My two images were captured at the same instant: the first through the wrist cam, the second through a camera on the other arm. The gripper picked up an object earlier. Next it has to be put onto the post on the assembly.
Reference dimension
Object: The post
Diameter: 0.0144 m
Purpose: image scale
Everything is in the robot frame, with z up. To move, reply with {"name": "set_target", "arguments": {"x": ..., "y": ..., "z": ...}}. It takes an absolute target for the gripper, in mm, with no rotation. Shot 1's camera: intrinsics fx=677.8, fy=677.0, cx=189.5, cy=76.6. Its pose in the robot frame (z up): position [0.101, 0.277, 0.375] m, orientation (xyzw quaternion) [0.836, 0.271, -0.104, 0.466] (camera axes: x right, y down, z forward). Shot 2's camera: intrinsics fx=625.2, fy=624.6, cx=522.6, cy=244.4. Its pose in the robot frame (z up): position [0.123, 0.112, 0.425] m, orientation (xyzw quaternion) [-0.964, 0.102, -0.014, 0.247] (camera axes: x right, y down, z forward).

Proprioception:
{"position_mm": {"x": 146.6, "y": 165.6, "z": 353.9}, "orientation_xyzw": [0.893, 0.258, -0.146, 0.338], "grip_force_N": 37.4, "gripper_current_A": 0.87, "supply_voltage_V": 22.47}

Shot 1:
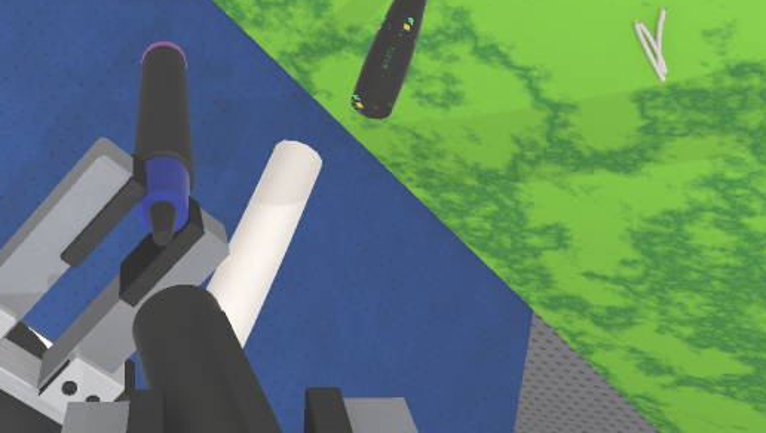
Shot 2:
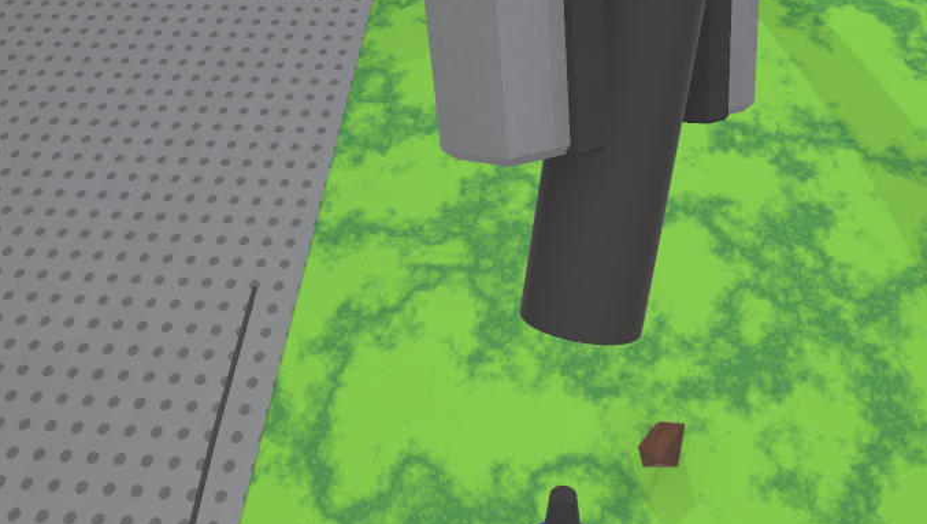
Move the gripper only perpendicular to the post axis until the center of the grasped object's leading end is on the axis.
{"name": "set_target", "arguments": {"x": 144.4, "y": 164.3, "z": 355.4}}

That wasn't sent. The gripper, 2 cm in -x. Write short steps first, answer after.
Now at {"x": 146.6, "y": 165.6, "z": 353.9}
Move by {"x": -20.0, "y": 0.0, "z": 0.0}
x: 146.6 - 20.0 = 126.6
y: 165.6 + 0.0 = 165.6
z: 353.9 + 0.0 = 353.9
=> {"name": "set_target", "arguments": {"x": 126.6, "y": 165.6, "z": 353.9}}
